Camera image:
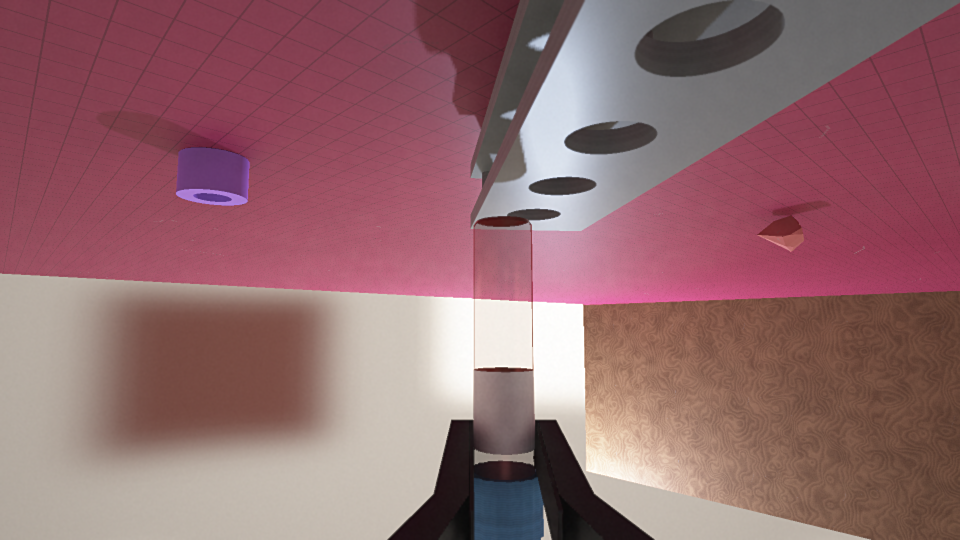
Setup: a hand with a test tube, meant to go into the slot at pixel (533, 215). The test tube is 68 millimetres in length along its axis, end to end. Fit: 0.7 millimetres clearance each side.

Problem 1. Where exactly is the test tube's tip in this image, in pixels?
(502, 221)

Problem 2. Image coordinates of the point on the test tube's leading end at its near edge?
(501, 216)

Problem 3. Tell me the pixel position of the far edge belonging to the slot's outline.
(533, 220)

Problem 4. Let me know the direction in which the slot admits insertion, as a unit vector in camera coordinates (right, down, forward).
[0.00, -0.99, 0.11]

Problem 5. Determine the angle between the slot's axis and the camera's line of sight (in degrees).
77°

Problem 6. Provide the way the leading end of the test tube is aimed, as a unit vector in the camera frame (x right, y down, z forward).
[0.00, -0.99, 0.11]

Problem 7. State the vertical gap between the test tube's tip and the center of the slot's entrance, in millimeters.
7 mm

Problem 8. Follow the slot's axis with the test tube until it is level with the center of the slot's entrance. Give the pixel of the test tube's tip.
(502, 192)

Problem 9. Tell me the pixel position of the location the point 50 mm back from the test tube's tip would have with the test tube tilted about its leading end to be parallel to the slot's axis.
(504, 445)

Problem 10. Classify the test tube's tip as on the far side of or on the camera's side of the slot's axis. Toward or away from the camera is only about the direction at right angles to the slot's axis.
camera's side

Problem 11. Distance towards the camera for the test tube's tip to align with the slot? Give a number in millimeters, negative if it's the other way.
-24

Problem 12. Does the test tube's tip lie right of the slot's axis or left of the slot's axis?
left

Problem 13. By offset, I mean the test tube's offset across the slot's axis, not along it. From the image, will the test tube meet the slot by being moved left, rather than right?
No

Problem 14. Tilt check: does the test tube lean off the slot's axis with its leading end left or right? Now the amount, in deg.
0°
